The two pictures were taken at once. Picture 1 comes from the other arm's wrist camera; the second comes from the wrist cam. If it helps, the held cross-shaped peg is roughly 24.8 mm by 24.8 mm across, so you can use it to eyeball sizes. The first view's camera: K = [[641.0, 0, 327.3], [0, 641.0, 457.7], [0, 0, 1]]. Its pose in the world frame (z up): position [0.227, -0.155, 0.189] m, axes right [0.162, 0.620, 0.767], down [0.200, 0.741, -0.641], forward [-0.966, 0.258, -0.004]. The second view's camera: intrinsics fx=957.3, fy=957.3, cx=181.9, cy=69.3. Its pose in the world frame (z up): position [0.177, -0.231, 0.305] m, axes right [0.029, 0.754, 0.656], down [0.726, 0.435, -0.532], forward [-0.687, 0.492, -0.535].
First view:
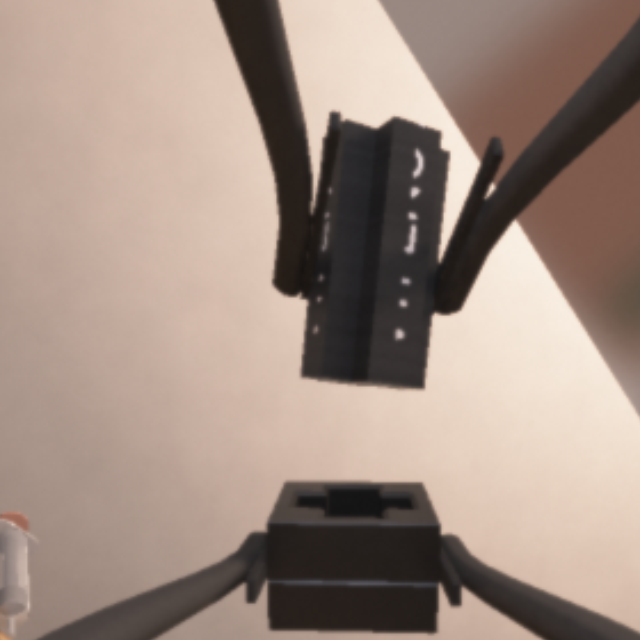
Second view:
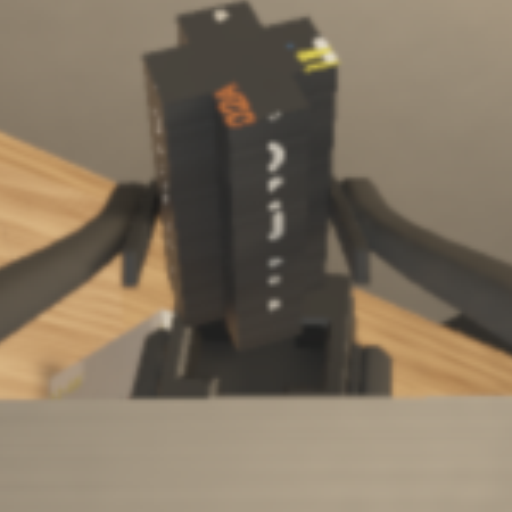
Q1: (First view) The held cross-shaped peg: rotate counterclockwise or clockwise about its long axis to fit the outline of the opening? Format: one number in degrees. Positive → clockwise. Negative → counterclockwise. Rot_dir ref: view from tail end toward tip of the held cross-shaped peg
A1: +26.8
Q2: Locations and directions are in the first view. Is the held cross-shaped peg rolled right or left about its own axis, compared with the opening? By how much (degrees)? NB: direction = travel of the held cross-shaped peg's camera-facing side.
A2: Right, 26.8°
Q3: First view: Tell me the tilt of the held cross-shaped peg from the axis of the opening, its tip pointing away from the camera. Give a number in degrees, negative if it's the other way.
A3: -7.4
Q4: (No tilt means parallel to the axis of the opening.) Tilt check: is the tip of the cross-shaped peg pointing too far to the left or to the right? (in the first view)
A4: left
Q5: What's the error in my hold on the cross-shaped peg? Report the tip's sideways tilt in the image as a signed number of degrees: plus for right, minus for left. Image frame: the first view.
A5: -5.2°
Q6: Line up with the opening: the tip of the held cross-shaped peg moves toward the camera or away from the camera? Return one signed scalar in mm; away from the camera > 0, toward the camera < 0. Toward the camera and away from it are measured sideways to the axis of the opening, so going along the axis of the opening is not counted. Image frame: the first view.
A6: +1
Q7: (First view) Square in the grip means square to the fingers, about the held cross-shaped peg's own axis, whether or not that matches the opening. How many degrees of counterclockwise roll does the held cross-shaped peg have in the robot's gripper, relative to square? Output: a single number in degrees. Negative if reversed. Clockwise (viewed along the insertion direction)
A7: +17.6
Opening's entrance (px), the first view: [353, 499]
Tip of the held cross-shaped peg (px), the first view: [362, 383]
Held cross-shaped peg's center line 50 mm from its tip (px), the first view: [386, 146]
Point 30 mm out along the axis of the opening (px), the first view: [354, 366]
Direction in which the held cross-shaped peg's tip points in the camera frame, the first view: [-0.10, 0.99, 0.08]
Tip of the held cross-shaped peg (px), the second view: [245, 283]
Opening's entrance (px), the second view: [254, 347]
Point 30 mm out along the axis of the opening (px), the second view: [233, 265]
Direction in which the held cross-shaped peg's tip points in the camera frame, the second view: [0.06, 0.76, 0.65]
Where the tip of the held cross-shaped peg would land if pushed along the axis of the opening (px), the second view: [262, 353]
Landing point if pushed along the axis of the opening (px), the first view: [361, 500]
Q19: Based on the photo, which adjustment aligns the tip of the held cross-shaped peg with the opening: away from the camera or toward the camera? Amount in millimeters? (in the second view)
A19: Away, 2 mm
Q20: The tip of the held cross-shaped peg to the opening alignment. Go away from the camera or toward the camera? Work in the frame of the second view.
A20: Away
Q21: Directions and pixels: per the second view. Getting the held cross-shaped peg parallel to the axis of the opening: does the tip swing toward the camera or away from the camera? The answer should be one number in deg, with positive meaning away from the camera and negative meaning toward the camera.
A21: +5.1
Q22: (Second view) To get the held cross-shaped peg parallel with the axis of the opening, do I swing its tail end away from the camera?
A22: No
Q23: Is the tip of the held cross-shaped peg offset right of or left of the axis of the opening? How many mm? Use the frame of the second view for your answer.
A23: Right, 1 mm
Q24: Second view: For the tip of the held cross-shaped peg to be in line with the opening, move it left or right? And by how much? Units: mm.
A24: Left, 1 mm
